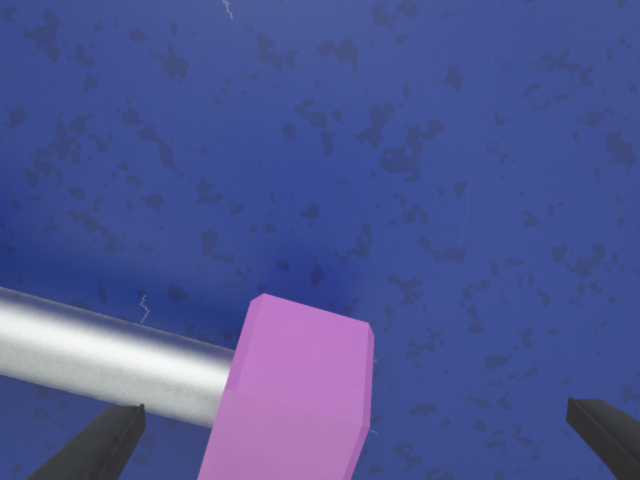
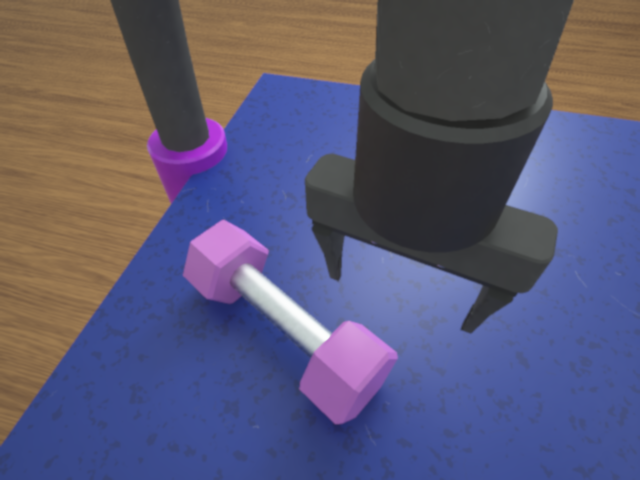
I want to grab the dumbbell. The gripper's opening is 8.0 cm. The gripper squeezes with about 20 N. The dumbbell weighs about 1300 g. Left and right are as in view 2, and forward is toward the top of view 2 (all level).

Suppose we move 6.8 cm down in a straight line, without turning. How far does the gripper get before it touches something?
All the way
